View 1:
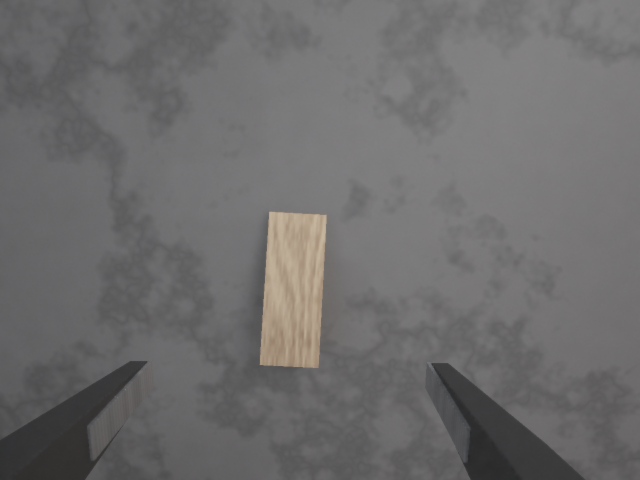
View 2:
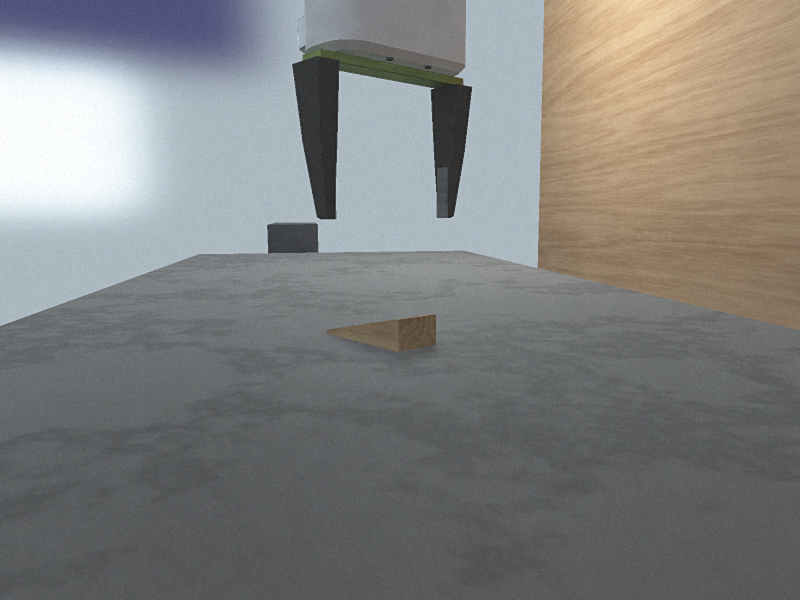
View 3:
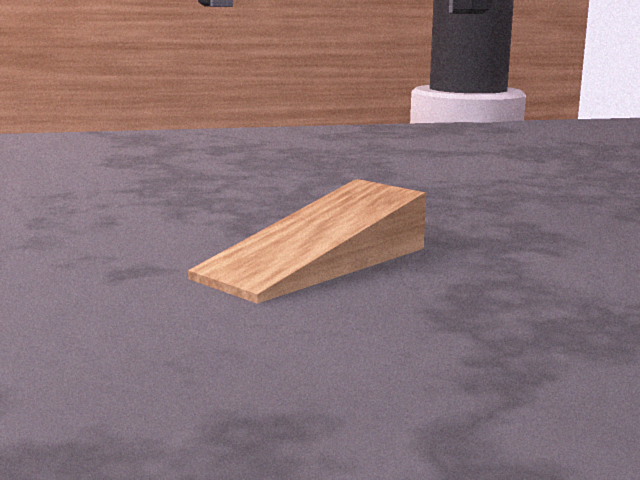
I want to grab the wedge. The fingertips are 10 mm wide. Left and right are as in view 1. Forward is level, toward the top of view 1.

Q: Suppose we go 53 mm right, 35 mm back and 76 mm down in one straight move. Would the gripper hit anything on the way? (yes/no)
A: yes
